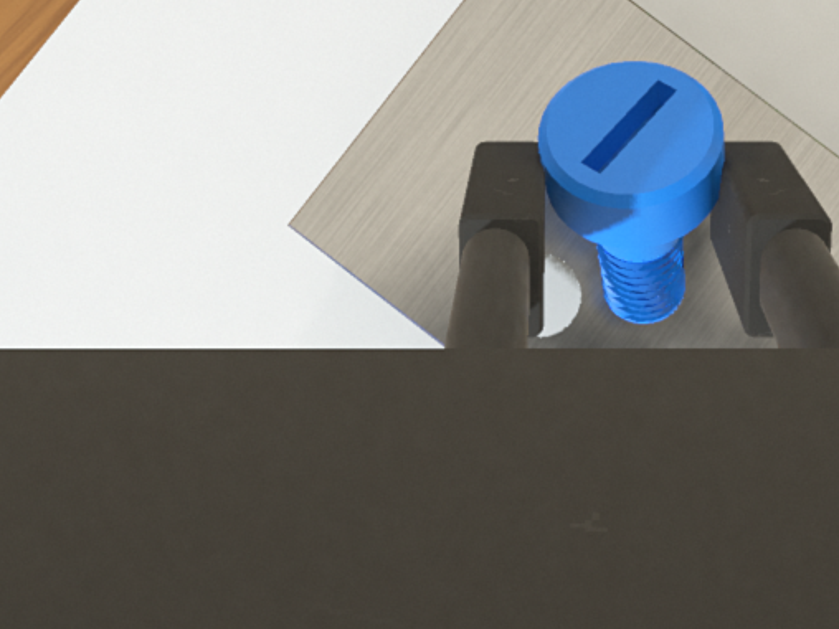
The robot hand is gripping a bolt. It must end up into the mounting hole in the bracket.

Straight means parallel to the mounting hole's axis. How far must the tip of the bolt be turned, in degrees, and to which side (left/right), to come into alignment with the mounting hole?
6 degrees, left
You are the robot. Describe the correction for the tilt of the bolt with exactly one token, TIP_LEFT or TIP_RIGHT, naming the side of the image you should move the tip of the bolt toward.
TIP_LEFT
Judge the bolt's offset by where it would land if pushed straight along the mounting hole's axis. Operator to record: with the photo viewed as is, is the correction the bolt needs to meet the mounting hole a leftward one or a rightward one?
Leftward
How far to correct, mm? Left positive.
15.2 mm
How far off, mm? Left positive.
-15.2 mm
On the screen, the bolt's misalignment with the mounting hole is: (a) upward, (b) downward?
(a) upward
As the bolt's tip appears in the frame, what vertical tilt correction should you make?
Tip tilted up
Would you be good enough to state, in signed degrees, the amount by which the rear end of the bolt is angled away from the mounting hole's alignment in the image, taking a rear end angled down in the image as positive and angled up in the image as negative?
-32°
